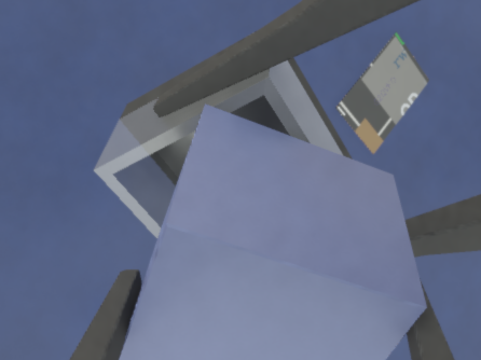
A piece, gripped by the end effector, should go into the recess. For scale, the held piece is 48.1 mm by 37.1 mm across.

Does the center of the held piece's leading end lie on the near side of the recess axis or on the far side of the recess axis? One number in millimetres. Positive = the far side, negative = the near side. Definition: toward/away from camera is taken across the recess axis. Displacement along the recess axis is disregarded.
-6.9
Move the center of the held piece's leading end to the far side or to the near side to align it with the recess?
Far side
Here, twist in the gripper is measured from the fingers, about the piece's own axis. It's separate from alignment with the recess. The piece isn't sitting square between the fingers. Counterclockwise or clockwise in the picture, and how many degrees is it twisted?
Clockwise, 22°
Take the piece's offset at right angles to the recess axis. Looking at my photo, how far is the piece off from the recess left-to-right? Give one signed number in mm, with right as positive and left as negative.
+6.9 mm
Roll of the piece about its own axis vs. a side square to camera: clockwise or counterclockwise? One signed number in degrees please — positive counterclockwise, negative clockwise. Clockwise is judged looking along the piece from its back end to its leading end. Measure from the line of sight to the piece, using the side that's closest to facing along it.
-18
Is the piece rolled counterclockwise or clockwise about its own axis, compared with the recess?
Counterclockwise
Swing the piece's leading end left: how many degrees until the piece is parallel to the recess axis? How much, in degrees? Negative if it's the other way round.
1
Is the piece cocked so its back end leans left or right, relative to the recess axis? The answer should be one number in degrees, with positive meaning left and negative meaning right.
1
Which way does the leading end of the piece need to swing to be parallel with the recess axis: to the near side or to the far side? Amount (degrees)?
Near side, 2°
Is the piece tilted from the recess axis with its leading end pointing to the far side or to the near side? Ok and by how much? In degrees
Far side, 2°
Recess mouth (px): [245, 216]
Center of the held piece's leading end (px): [273, 199]
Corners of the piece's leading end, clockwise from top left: [205, 103], [393, 173], [329, 277], [162, 223]
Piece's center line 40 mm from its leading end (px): [265, 315]
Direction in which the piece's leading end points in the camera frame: [0.01, -0.58, 0.82]
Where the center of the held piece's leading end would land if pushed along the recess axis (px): [274, 196]
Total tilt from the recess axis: 2°
